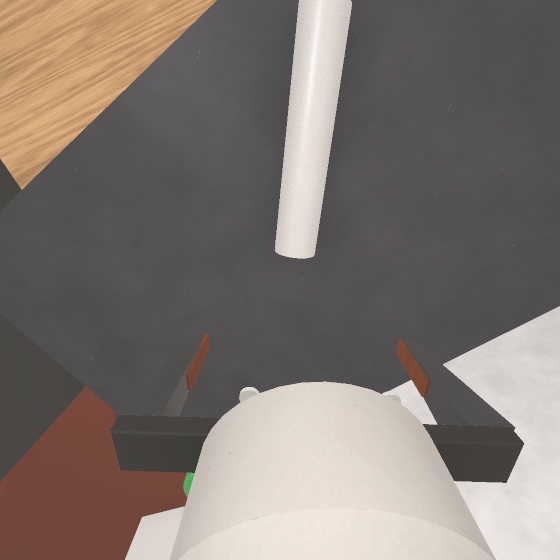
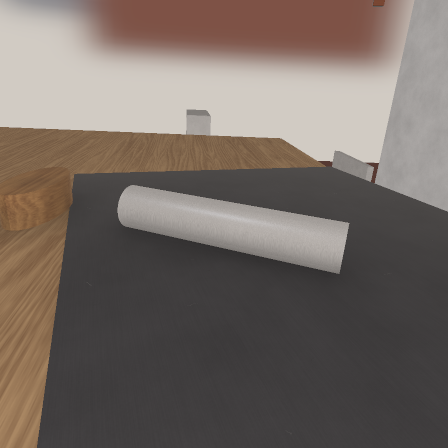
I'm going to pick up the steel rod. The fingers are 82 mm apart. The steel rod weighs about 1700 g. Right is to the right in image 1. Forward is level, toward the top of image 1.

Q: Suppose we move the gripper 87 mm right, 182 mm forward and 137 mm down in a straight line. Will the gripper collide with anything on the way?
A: No
